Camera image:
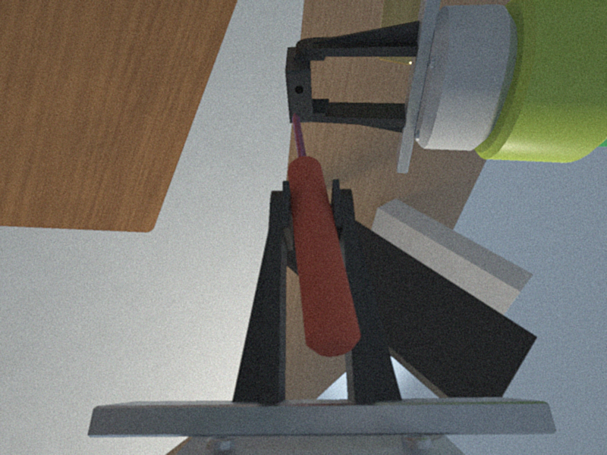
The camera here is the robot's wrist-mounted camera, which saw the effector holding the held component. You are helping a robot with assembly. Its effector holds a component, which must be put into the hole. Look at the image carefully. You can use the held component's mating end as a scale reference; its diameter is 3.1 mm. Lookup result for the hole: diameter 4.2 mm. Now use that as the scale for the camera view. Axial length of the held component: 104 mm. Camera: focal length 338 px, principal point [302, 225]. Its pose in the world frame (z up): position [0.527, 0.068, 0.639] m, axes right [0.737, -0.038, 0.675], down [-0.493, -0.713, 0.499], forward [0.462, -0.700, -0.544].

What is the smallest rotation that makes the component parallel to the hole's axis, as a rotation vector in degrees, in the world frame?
[0, -6, 0]

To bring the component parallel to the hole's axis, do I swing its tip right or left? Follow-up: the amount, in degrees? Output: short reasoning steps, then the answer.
Tip at [294, 113]
50 mm back along its center line: [307, 186]
If it were straight, that would be at [292, 186]
The difference has a component of 15.2 px right
At about 3.15 px/mm, that's 15.2 / 3.15 = 4.8 mm
Its rear end leans asin(4.8 / 50) = 6° that way, so its tip points left
Answer: right, 6 deg

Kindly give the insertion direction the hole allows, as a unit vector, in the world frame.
[0.68, 0.00, -0.74]
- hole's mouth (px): [299, 89]
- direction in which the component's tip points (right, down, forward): [-0.09, -0.70, 0.71]
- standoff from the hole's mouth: 24.7 mm
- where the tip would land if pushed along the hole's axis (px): [295, 89]
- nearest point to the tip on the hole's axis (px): [298, 113]
